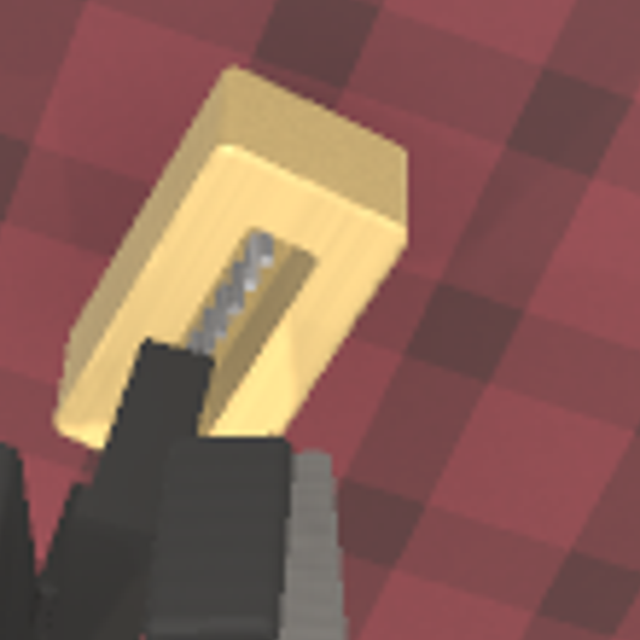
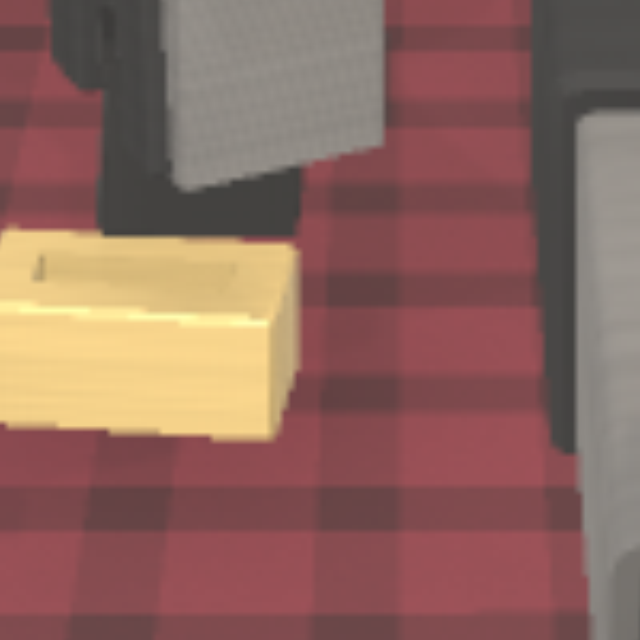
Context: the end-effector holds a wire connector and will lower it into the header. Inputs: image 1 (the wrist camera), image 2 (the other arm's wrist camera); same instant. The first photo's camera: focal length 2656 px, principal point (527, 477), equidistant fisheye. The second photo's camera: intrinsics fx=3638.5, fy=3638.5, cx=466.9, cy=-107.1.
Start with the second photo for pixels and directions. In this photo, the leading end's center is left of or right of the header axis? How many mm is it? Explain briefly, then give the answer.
Leading end at (196, 222), header at (133, 272)
Gap along the axis ≈ 5.5 mm
Pushed straight in, it lands at (197, 287)
Its miss has a component of 63.6 px right
Scale that way ≈ 13.19 px/mm
Offset = 63.6 / 13.19 = 4.8 mm
So: Right, 4.8 mm
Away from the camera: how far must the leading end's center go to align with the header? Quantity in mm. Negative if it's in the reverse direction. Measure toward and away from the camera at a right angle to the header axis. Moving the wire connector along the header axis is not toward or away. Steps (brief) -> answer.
The second photo: leading end at (196, 222), header at (133, 272)
The first photo: leading end at (156, 439), header at (226, 335)
Let g be the gap along the axis, d the offset away from the second photo's camera, and s the offset to the right in the second photo
s ≈ 4.8 mm
In the second photo it looks 3.6 mm out along the axis: 0.88 g + 0.47 d = 3.6
In the first photo it looks -3.6 mm across the axis (right is positive): 0.98 d - 0.2 s = -3.6
Solving: g = 5.5 mm, d = -2.7 mm
So: 2.7
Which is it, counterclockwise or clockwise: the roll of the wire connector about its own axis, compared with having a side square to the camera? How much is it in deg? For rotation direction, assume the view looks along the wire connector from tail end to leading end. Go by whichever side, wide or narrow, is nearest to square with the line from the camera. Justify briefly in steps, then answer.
Across its leading end, its midline runs from (96, 220) to (295, 223)
Square to the camera, that would run from (96, 213) to (295, 230)
So it's rolled about 7° counterclockwise
So: Counterclockwise, 7°
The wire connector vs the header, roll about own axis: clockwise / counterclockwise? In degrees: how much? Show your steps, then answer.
Across its leading end, its midline runs from (96, 220) to (295, 223)
Matched to the header, that would run from (98, 206) to (294, 237)
So it's rolled about 15° counterclockwise
So: Counterclockwise, 15°
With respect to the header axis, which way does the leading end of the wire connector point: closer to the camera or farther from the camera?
Farther
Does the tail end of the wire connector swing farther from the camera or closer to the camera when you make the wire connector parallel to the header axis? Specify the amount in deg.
Farther, 7°
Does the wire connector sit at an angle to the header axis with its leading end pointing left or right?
Left
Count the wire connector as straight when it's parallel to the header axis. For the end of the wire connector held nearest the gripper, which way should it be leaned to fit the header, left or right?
left
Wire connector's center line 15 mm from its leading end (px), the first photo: (102, 606)
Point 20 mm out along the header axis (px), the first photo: (209, 536)
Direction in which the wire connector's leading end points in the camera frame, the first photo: [0.10, -0.63, 0.77]
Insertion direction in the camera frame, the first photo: [-0.05, -0.59, 0.81]
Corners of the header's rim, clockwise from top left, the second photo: (42, 252), (238, 263), (227, 293), (28, 281)
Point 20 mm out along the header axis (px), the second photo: (126, 33)
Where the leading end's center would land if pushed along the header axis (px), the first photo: (163, 387)
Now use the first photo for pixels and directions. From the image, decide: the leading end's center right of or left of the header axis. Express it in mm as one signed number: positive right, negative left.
-3.5
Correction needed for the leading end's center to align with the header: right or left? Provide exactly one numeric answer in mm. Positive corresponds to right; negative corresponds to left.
3.5
